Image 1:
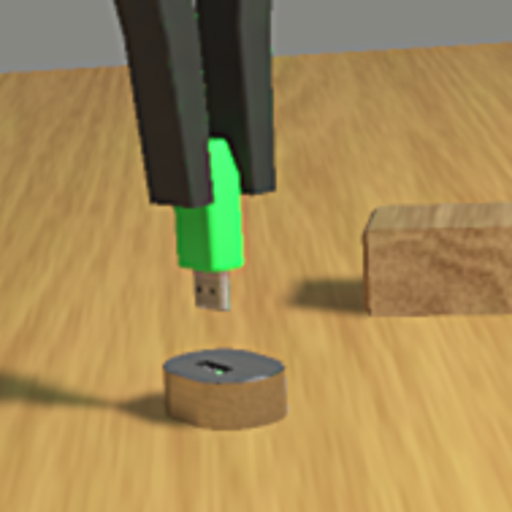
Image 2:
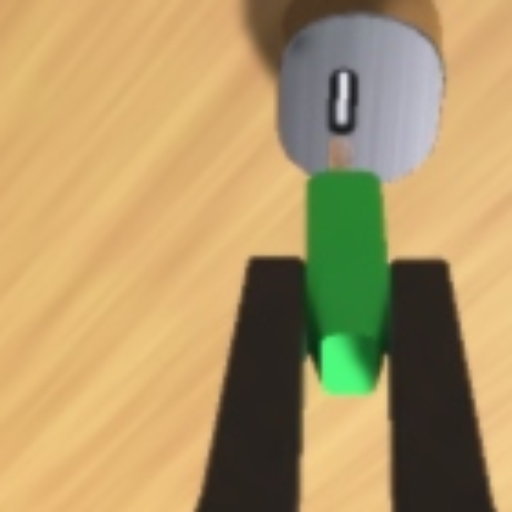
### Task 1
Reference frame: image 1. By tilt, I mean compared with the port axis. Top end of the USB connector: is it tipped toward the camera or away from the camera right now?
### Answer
away
